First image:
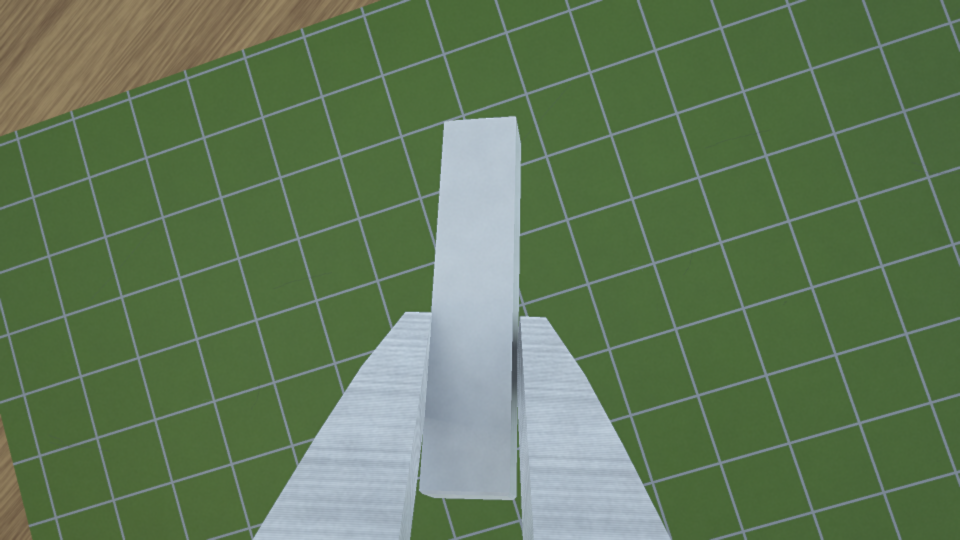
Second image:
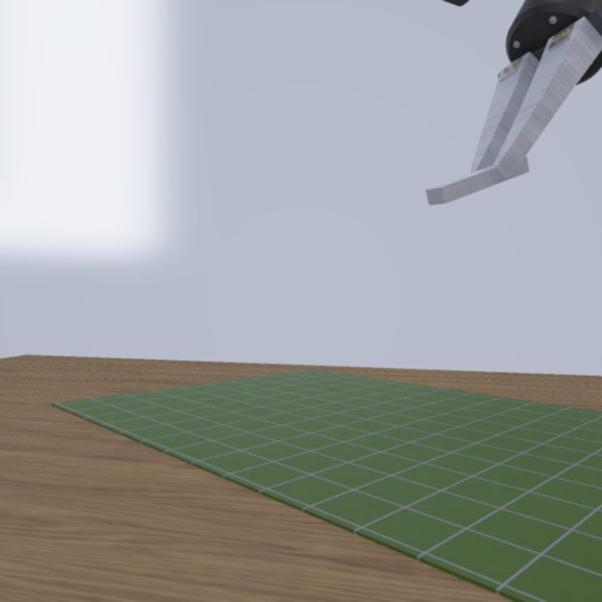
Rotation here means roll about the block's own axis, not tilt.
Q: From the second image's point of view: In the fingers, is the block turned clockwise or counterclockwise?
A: Clockwise
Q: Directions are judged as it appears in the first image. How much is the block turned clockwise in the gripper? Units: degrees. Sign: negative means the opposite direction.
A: -10
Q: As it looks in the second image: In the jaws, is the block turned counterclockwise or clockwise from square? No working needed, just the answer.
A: Clockwise
